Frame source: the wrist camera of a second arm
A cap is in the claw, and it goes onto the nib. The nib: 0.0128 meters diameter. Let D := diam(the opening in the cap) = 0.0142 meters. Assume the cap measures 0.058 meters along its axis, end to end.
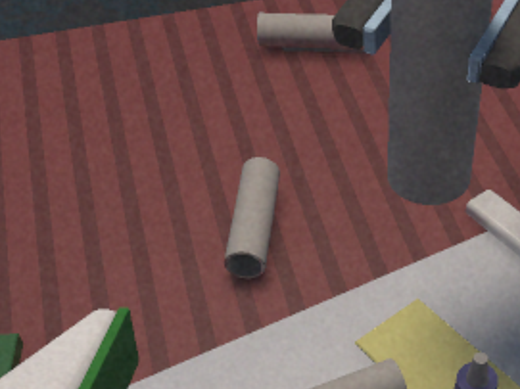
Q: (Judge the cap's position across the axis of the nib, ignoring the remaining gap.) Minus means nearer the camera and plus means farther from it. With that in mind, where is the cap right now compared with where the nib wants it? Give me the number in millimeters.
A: -3 mm

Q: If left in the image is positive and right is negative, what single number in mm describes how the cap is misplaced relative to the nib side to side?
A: +17 mm
